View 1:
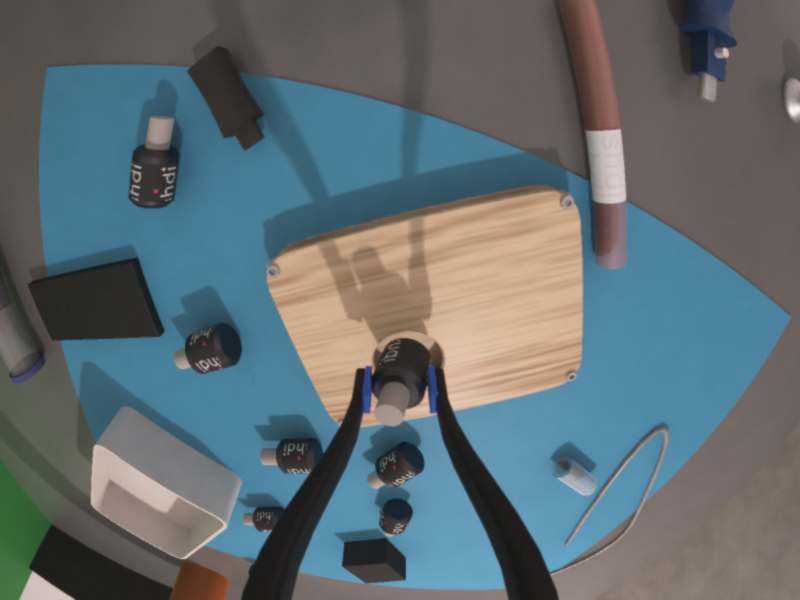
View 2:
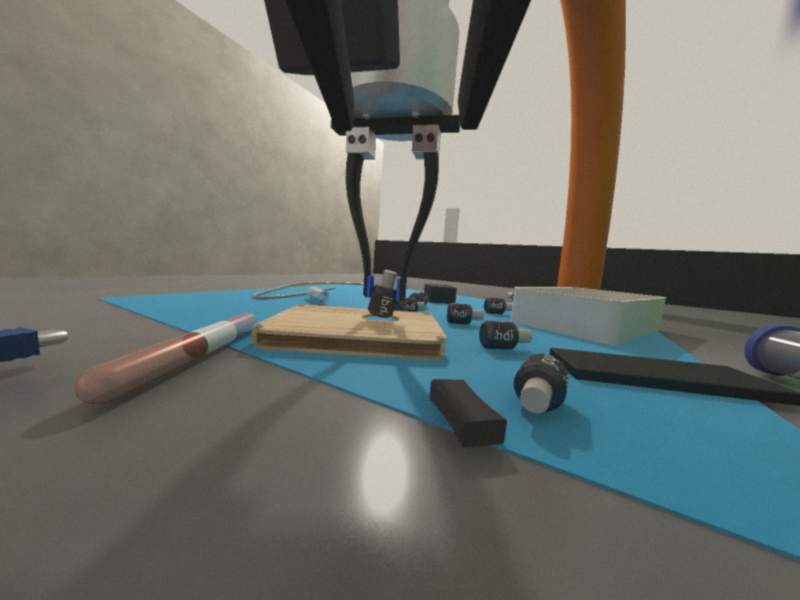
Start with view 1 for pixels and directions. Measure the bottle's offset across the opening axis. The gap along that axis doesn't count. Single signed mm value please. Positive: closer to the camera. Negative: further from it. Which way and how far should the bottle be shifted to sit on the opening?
-5.6

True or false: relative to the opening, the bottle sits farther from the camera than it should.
False

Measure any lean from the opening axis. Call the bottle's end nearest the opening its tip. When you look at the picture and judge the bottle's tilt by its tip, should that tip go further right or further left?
The tip should go further left.

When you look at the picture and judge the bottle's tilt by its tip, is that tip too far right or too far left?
The tip is too far right.

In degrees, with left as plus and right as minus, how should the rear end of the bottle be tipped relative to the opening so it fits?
-11.5°
